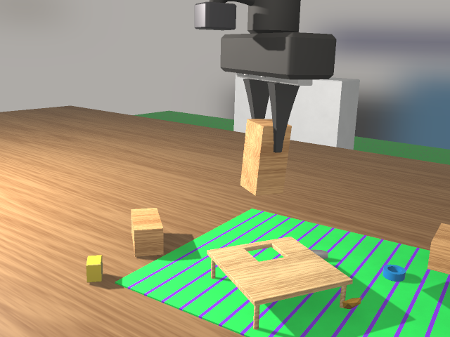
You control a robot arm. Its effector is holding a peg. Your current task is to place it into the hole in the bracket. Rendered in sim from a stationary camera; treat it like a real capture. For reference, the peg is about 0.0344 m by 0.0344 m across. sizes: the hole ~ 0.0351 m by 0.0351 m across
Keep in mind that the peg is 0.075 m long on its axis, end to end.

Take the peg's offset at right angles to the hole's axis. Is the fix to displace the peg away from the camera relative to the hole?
No

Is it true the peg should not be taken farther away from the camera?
Yes

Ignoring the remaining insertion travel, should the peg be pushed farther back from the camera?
No.

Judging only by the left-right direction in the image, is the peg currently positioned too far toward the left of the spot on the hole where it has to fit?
Yes

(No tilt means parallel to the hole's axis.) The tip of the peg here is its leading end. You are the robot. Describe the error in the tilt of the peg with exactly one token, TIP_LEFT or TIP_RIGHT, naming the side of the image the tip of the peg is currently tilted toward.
TIP_LEFT

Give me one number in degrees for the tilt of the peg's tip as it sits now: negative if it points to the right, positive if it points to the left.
+4°

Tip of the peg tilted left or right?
Left
